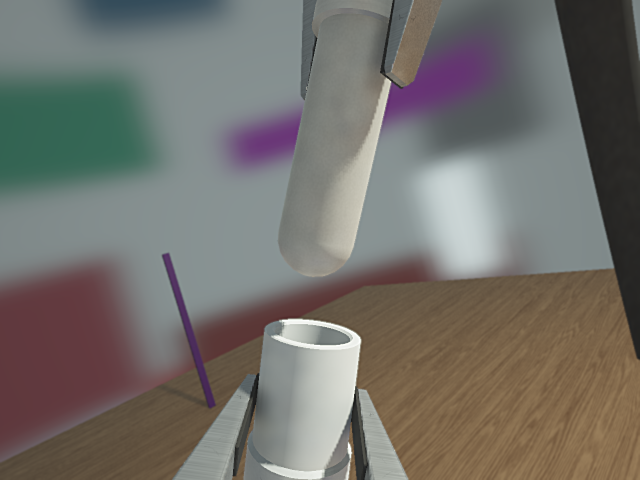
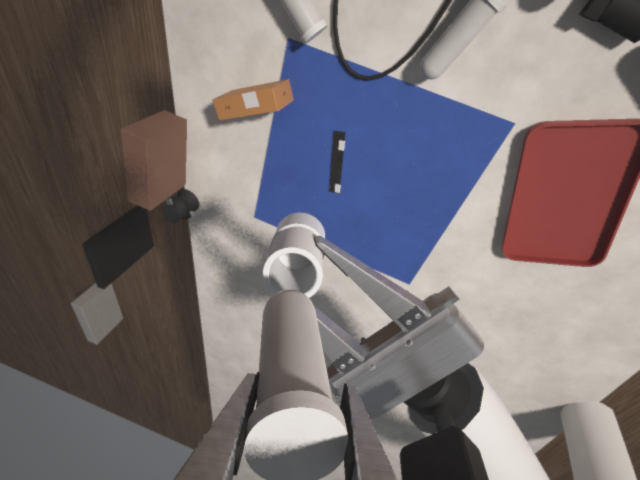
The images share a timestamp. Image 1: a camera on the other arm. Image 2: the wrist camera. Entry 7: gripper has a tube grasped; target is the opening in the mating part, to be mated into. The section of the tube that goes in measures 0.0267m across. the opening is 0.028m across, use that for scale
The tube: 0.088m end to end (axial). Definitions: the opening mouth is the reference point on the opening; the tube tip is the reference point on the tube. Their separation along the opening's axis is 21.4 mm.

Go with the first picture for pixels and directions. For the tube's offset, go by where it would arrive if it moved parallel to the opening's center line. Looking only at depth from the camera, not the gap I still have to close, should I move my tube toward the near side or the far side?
Toward the far side.
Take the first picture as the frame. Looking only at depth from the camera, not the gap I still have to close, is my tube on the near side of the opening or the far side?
It's on the near side.
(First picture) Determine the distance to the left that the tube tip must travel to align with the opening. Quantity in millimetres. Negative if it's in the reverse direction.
-4.1
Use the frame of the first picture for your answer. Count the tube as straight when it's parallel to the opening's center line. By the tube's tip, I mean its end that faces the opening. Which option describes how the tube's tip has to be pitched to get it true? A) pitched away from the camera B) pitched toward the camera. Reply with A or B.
B
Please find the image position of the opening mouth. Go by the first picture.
(312, 332)
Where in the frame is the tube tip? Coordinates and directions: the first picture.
(308, 274)
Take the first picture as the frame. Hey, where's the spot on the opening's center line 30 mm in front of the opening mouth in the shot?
(322, 251)
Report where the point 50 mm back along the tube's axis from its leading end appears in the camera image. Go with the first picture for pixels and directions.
(338, 132)
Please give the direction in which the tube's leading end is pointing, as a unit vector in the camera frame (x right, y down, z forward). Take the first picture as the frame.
[-0.21, 0.97, 0.11]
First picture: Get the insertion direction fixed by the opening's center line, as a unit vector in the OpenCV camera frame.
[-0.12, 0.99, 0.03]
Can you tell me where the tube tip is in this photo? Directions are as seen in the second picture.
(288, 302)
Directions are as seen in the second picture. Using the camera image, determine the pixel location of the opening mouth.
(292, 275)
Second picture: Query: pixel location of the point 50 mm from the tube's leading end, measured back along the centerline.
(292, 364)
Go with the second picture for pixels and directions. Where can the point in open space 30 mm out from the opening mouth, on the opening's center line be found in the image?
(287, 301)
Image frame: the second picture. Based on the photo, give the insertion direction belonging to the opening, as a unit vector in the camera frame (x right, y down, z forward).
[0.04, -0.35, 0.94]
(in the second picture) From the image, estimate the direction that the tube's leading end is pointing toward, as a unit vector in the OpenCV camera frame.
[-0.09, -0.35, 0.93]
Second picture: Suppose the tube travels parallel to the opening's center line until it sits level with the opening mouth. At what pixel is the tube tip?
(292, 284)
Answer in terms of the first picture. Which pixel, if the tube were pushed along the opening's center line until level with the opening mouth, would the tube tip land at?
(301, 334)
